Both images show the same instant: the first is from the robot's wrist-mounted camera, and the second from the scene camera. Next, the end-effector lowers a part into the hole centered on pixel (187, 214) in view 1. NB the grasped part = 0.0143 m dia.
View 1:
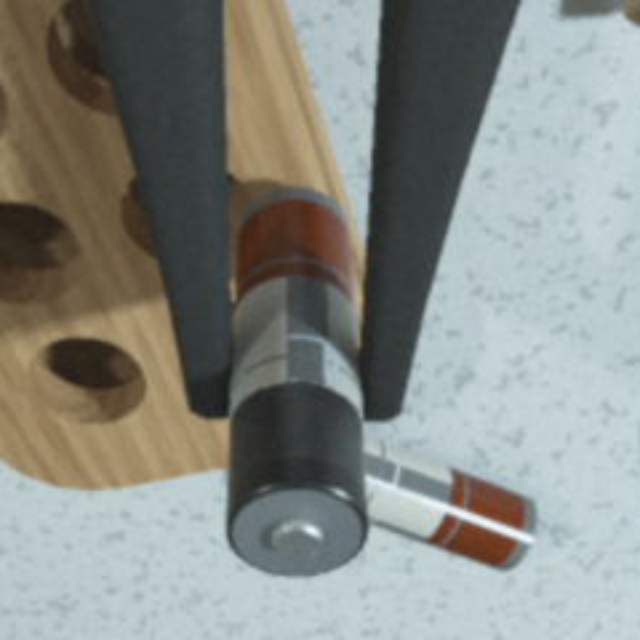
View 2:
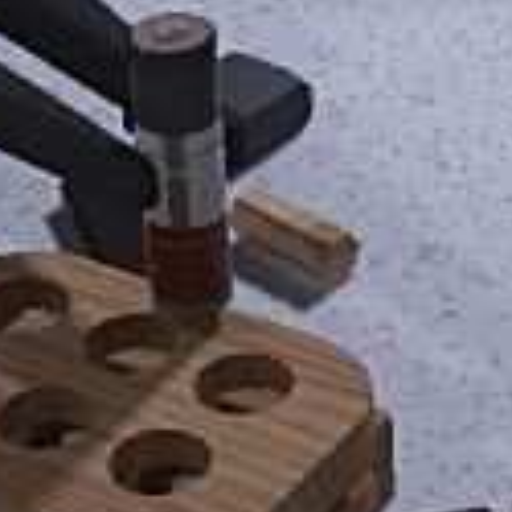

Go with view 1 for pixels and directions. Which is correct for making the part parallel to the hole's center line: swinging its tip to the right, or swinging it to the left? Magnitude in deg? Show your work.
Tip at (294, 232)
50 mm back along its center line: (297, 534)
If it were straight, that would be at (287, 534)
The difference has a component of 9.3 px to the right
At about 10.09 px/mm, that's 9.3 / 10.09 = 0.9 mm
Its tail end leans asin(0.9 / 50) = 1° that way, so its tip points to the left
Answer: Right, 1 deg
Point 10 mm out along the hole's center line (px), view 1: (181, 262)
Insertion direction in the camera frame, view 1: [0.01, -0.70, 0.71]
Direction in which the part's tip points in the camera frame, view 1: [-0.01, -0.70, 0.71]
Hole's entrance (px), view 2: (129, 342)
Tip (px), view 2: (192, 295)
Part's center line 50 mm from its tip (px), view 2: (170, 31)
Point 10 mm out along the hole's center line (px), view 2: (123, 294)
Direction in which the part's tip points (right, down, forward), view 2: [0.08, 0.80, 0.60]
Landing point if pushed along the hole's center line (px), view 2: (194, 310)
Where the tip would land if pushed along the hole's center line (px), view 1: (294, 217)

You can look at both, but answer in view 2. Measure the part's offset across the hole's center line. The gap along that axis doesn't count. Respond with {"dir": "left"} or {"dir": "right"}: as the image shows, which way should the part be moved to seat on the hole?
{"dir": "left"}

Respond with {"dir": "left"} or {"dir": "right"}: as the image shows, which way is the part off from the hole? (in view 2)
{"dir": "right"}

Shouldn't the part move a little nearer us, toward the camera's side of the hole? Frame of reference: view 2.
Yes

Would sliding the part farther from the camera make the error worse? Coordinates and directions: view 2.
Yes
